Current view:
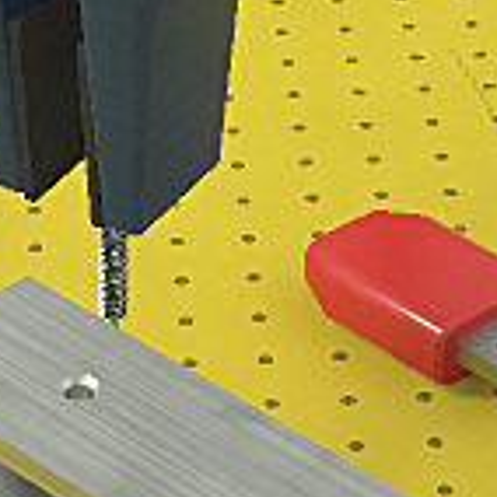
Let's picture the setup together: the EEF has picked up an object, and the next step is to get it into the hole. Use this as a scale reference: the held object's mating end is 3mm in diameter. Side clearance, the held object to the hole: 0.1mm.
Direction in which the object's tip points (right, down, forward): [-0.02, 0.92, 0.40]
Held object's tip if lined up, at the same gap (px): [76, 304]
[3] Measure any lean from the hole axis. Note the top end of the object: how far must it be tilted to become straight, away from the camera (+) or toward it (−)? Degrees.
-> -6°
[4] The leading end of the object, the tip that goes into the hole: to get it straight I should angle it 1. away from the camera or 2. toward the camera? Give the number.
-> 1
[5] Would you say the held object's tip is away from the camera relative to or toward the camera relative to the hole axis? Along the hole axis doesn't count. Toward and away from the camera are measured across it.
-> Toward
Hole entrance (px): [79, 387]
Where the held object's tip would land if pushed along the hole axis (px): [115, 400]
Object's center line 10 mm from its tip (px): [114, 231]
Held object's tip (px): [113, 316]
